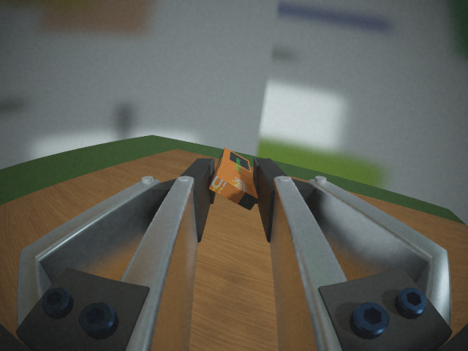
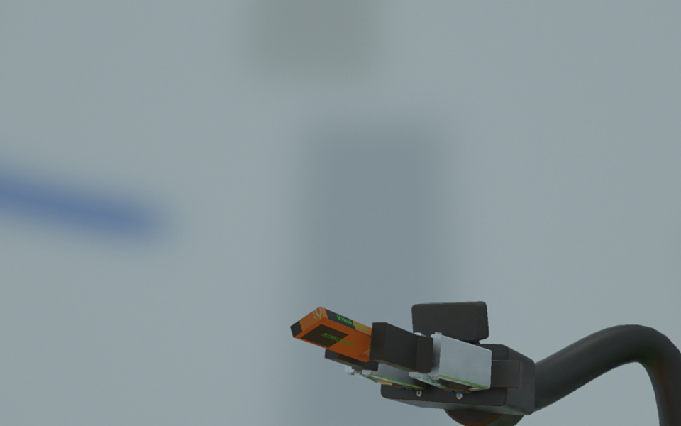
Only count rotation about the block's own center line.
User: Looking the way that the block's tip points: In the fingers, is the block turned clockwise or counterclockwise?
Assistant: clockwise
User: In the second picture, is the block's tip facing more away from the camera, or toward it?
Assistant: toward
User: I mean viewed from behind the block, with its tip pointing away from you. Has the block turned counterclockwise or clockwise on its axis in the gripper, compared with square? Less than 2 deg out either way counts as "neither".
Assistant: clockwise
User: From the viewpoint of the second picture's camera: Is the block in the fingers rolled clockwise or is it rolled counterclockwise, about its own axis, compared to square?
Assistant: counterclockwise
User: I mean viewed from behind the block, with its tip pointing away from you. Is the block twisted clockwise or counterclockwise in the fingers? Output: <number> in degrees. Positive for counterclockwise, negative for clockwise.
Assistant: -30
